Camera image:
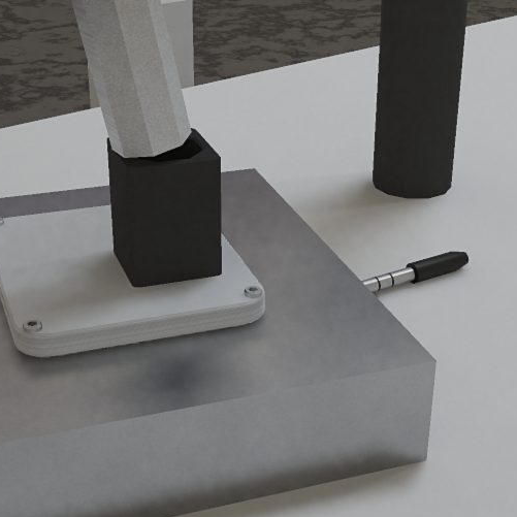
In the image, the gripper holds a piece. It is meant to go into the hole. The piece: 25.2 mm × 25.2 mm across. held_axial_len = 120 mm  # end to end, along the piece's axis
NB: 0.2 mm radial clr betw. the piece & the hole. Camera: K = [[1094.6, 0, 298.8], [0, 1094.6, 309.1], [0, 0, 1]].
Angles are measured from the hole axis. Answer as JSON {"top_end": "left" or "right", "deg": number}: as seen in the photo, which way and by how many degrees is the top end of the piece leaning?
{"top_end": "left", "deg": 11}
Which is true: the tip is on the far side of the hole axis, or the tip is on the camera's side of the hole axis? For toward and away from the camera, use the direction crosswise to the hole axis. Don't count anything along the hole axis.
Camera's side
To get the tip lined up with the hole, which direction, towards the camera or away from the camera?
Away
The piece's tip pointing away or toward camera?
away
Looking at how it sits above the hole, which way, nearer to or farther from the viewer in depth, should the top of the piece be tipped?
Away from the viewer
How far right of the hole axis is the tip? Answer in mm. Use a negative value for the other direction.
-3.5
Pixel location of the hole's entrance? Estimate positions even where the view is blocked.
(162, 146)
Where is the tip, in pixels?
(151, 140)
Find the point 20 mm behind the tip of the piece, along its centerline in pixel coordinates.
(137, 84)
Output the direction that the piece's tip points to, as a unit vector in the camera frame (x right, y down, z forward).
[0.16, 0.84, 0.52]
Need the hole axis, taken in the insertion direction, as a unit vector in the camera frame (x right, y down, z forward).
[-0.03, 0.88, 0.48]
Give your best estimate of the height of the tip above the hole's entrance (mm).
3.7
